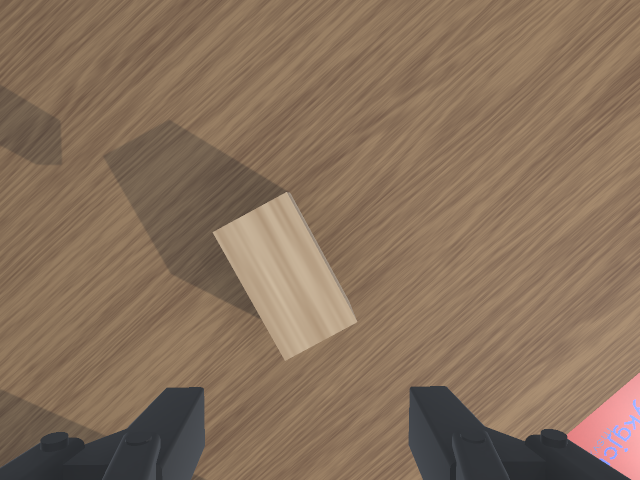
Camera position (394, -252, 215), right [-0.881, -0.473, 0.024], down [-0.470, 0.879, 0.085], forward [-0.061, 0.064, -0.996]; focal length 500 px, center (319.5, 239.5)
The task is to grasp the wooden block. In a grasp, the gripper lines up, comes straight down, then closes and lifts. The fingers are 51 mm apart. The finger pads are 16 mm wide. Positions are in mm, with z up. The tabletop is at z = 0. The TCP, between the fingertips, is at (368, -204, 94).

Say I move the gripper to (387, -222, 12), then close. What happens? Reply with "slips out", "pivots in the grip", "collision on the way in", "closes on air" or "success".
success

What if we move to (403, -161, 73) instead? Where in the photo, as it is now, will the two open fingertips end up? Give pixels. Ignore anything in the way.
(43, 457) and (219, 456)

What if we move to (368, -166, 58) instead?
(174, 468) and (330, 467)

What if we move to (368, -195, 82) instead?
(199, 424) and (385, 423)

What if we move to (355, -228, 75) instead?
(297, 334) and (476, 333)
